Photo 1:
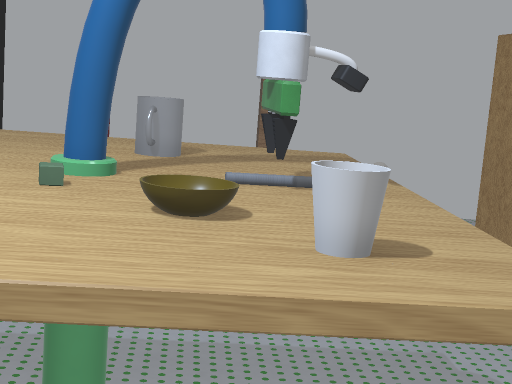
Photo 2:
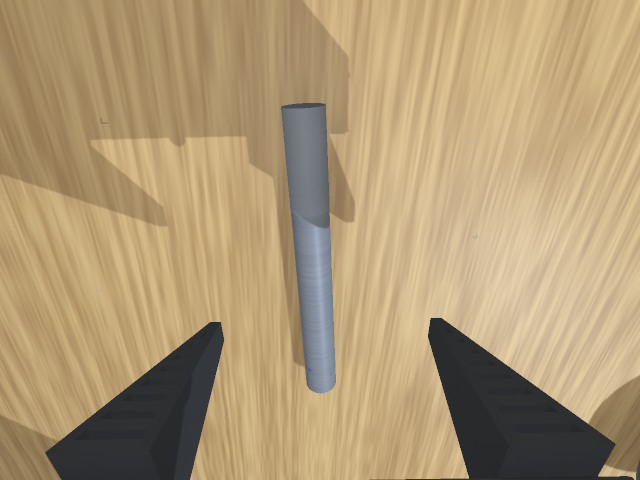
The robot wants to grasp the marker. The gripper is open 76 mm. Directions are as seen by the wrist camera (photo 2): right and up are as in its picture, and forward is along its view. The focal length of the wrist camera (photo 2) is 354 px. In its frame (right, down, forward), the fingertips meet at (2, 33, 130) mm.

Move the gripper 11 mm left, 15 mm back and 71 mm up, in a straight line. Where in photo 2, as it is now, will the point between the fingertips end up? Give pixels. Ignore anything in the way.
(292, 122)

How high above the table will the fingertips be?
24 mm

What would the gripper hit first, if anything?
Nothing
